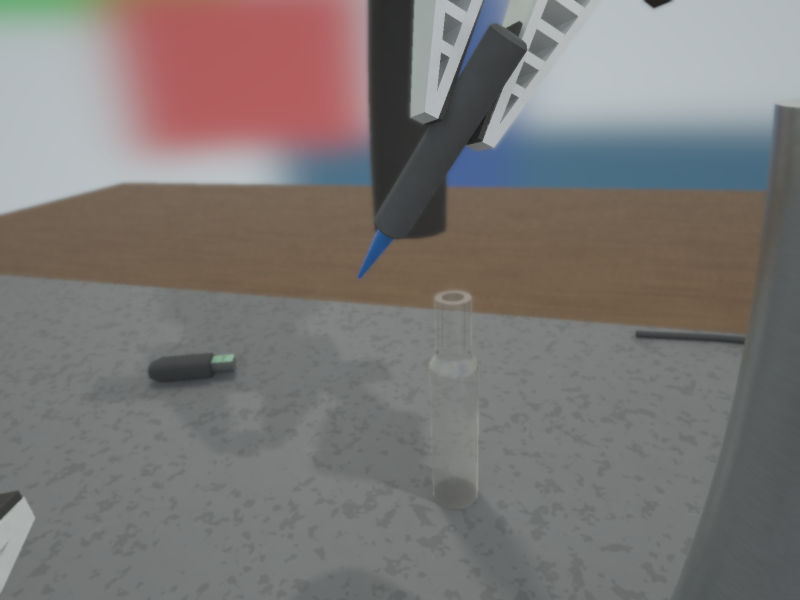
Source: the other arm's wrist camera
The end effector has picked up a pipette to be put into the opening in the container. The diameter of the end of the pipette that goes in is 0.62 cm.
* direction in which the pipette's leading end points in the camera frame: [-0.49, 0.70, 0.51]
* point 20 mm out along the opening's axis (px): (452, 238)
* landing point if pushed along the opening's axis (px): (361, 306)
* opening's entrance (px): (453, 297)

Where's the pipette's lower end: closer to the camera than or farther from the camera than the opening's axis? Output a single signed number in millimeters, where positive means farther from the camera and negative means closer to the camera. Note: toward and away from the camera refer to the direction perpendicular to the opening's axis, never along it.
-5

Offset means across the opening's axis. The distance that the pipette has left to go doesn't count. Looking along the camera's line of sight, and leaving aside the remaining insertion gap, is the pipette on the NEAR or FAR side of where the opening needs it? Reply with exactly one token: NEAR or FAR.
NEAR
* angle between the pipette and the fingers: 34°
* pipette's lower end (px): (359, 277)

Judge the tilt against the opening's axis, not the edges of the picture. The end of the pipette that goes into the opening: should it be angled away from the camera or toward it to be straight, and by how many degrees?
Toward the camera, 14°

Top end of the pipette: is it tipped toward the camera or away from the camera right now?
toward
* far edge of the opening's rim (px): (452, 293)
